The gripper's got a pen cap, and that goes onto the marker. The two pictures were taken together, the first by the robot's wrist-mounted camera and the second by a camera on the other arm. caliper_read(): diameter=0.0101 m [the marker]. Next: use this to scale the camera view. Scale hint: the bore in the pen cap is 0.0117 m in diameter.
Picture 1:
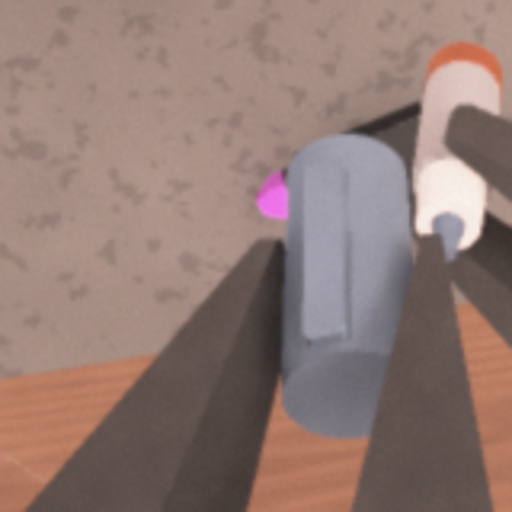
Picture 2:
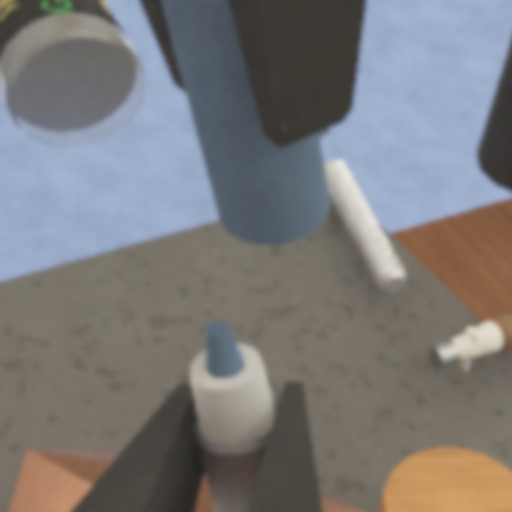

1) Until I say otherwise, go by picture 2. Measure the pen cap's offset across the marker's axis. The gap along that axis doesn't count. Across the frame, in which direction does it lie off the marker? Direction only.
right
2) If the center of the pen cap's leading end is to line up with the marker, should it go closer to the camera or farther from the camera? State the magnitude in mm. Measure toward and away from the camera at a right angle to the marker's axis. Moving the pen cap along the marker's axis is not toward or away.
17.2 mm closer
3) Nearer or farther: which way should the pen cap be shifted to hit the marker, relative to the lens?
Nearer
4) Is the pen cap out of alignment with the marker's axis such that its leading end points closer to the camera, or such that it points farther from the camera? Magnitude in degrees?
9 deg farther
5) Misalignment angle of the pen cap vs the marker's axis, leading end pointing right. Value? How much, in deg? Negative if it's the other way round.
2
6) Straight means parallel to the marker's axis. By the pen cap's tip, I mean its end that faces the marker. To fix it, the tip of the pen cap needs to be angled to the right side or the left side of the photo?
It needs to be angled to the left side.
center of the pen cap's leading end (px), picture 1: (347, 177)
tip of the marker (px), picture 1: (445, 253)
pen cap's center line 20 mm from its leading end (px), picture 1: (349, 289)
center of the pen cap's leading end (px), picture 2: (274, 207)
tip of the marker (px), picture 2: (217, 328)
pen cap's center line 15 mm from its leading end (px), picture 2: (255, 118)
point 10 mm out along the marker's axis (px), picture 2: (201, 263)
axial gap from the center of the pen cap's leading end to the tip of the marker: 5.0 mm
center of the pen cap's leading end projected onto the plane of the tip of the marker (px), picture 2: (280, 238)
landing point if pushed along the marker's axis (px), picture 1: (352, 155)
